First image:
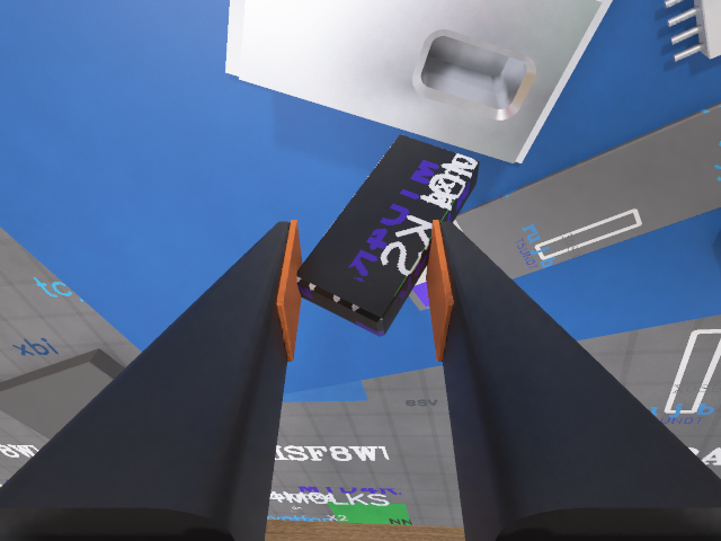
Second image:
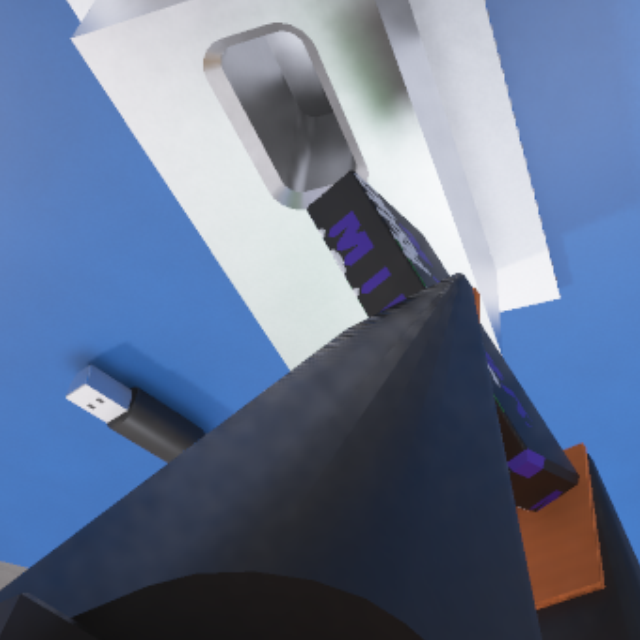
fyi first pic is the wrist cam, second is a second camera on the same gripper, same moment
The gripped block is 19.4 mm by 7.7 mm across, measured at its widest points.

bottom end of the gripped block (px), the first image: (439, 157)
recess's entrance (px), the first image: (473, 77)
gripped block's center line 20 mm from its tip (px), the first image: (396, 220)
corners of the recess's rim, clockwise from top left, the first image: (435, 35), (532, 67), (507, 115), (417, 86)
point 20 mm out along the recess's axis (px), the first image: (477, 111)
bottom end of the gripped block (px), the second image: (366, 219)
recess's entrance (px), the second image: (290, 125)
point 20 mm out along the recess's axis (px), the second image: (273, 205)
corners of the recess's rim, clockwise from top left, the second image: (210, 58), (294, 32), (361, 183), (288, 203)
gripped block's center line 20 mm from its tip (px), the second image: (436, 332)
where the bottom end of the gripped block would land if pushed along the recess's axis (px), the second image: (375, 130)
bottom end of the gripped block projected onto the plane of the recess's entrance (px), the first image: (439, 115)
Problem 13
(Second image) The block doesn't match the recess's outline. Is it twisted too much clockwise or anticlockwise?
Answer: anticlockwise
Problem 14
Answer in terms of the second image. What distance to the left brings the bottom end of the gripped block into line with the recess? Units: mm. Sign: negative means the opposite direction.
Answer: +12.2
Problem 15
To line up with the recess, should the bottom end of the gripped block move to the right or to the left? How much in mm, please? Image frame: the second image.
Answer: 12.2 mm left
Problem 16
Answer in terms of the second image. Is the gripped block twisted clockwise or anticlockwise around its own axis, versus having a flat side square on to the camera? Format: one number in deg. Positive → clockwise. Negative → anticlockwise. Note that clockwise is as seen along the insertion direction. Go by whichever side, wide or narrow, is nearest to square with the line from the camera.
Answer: -12
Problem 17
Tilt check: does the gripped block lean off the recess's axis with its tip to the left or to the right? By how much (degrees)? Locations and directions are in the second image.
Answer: 30° left
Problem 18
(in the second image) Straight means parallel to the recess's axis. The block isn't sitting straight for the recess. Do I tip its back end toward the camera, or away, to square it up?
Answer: Toward
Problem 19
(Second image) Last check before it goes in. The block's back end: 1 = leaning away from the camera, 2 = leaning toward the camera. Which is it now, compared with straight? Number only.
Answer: 1
